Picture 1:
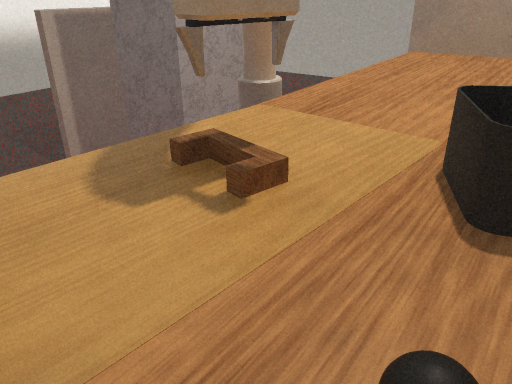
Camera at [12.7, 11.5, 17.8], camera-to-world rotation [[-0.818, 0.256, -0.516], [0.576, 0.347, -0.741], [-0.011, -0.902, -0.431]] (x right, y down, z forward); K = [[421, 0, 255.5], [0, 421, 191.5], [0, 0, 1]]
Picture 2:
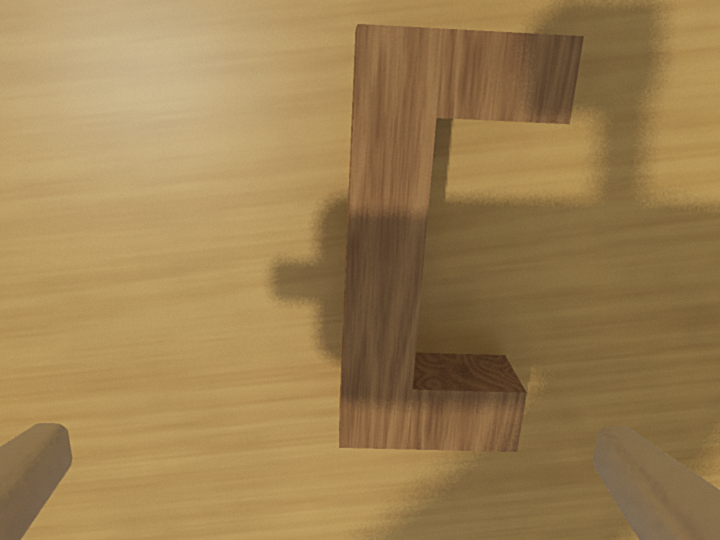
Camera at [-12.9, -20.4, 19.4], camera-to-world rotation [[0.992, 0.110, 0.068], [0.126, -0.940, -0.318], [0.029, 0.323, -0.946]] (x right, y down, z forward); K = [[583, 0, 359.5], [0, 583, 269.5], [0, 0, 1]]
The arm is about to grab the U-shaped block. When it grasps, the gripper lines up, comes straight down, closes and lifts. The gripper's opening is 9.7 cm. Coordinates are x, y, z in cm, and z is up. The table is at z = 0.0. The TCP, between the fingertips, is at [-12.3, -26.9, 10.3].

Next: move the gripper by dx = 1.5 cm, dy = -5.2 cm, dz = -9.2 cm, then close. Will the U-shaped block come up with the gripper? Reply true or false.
false
